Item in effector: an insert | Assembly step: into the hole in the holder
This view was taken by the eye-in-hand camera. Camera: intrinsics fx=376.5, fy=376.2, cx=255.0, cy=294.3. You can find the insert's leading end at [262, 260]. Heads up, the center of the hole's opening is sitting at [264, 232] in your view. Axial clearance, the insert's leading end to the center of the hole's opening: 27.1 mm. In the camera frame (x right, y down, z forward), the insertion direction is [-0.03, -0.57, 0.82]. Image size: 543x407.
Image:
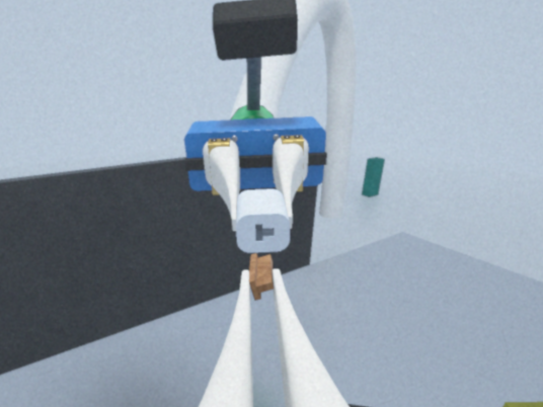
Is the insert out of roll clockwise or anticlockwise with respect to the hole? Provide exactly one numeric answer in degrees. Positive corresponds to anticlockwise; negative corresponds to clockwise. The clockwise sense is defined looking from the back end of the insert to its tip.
15.3
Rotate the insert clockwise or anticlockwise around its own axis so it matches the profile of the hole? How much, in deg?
15.3 degrees clockwise
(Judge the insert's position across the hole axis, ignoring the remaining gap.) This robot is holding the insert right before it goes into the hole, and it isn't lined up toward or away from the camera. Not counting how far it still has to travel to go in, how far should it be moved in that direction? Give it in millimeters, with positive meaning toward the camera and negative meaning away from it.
+1.2 mm
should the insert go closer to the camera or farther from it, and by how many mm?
closer to the camera, 1.2 mm
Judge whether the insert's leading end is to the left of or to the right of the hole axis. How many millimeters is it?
2.5 mm left
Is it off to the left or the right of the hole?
left
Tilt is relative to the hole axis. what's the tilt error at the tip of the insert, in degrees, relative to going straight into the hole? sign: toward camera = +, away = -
-12.4°
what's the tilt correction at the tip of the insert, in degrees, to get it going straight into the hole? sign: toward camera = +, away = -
+12.4°
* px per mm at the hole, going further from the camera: 1.7
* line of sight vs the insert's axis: 17.2 degrees
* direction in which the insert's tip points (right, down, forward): [0.02, -0.38, 0.92]
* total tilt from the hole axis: 12.5 degrees
